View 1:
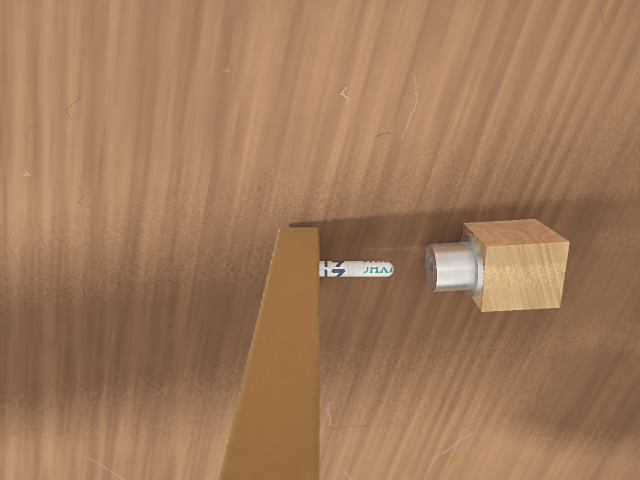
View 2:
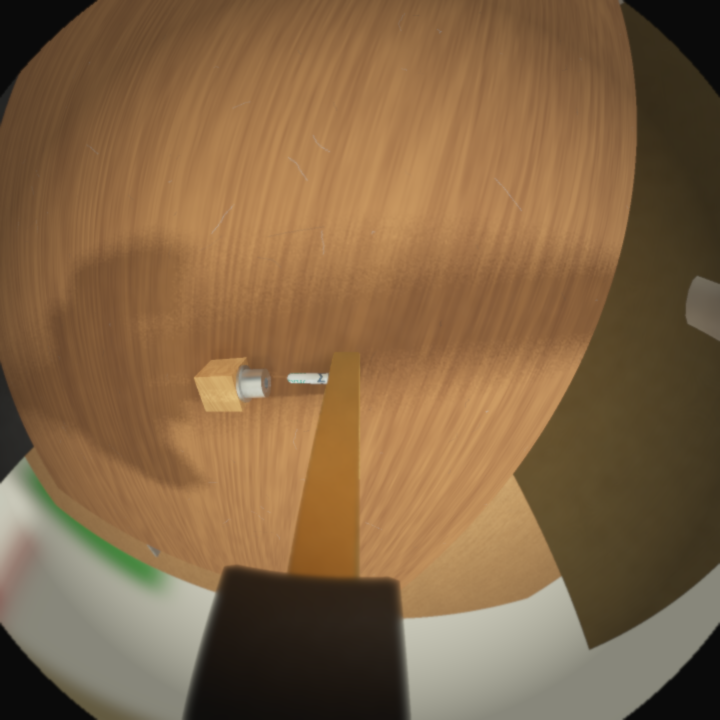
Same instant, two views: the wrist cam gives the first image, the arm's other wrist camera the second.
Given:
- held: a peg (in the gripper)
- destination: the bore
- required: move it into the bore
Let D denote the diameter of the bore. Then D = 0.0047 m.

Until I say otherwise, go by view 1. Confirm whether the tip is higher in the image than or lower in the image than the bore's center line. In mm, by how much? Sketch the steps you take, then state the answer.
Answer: Tip at (393, 268), bore at (431, 267)
Gap along the axis ≈ 9.3 mm
Pushed straight in, it lands at (428, 266)
Its miss has a component of 1.0 px up in the image
Scale that way ≈ 3.85 px/mm
Offset = 1.0 / 3.85 = 0.3 mm
So: Higher, 0.3 mm

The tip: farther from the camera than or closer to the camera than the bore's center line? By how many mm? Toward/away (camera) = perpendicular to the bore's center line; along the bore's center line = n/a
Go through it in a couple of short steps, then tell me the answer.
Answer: View 1: tip at (393, 268), bore at (431, 267)
View 2: tip at (287, 378), bore at (266, 383)
Let g be the gap along the axis, d the offset away from view 1's camera, and s the offset downward in view 1
s ≈ -0.3 mm
In view 1 it looks 9.6 mm out along the axis: 0.98 g + 0.22 d = 9.6
In view 2 it looks -1.7 mm across the axis (down is positive): -0.8 d - 0.59 s = -1.7
Solving: g = 9.3 mm, d = 2.3 mm
So: Farther, 2.3 mm
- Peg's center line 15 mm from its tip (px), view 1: (336, 268)
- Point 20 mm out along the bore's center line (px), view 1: (353, 272)
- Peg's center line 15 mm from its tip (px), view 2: (322, 378)
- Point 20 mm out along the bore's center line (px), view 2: (311, 380)
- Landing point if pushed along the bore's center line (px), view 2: (267, 379)

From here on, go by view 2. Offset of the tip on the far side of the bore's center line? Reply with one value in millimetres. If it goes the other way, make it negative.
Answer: 1.6

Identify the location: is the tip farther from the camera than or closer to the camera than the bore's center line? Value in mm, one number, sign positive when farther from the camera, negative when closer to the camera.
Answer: 1.6
